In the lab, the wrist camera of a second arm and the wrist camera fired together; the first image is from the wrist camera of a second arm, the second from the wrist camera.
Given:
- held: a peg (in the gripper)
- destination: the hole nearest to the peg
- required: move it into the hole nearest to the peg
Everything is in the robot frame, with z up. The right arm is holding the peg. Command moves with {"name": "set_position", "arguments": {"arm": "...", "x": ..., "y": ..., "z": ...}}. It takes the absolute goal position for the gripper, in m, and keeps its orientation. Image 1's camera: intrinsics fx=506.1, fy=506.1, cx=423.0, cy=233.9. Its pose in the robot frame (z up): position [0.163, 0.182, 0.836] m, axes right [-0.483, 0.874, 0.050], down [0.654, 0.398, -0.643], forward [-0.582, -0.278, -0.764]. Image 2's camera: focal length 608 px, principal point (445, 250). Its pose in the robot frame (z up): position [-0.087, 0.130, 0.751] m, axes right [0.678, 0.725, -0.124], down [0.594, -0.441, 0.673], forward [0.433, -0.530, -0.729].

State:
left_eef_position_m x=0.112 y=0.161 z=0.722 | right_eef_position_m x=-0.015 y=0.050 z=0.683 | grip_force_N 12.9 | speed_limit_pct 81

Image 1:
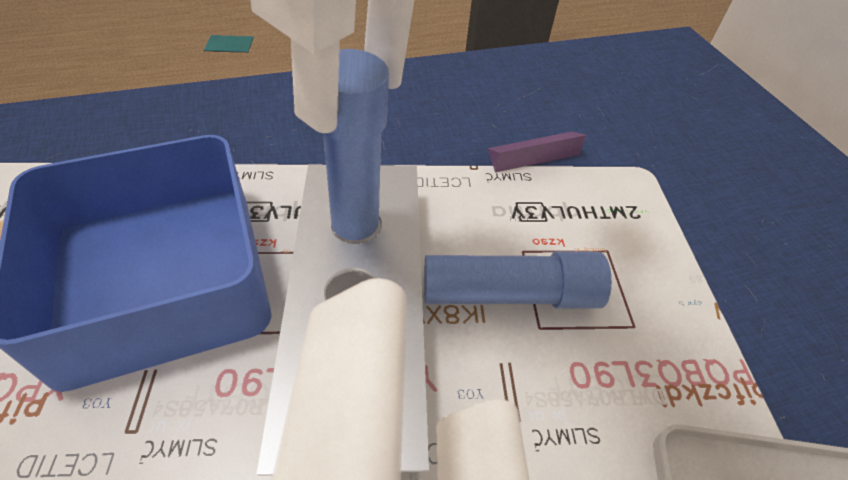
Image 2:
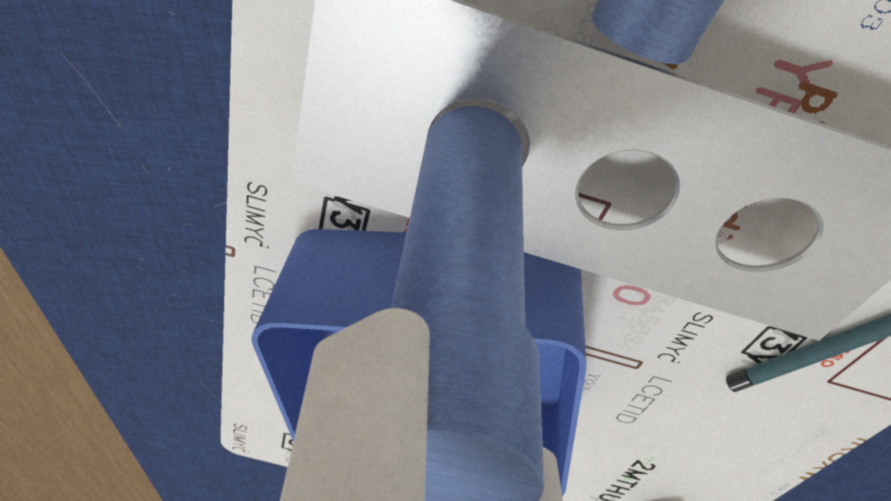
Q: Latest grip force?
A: 12.9 N

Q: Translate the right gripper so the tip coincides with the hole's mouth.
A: {"name": "set_position", "arguments": {"arm": "right", "x": -0.015, "y": 0.051, "z": 0.681}}

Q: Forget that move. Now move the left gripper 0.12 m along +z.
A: {"name": "set_position", "arguments": {"arm": "left", "x": 0.112, "y": 0.161, "z": 0.842}}
